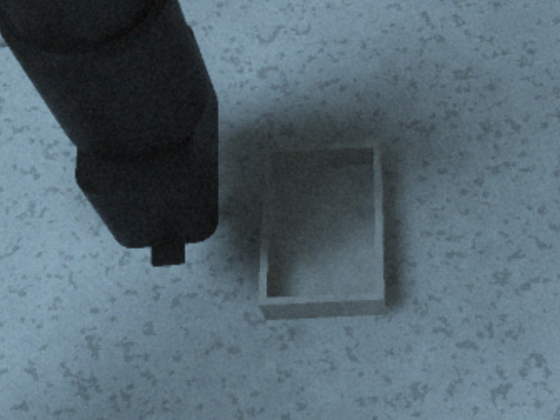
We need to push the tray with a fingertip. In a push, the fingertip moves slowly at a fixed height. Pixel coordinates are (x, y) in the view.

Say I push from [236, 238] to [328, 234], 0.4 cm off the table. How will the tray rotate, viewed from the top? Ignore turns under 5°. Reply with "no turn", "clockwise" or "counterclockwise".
no turn
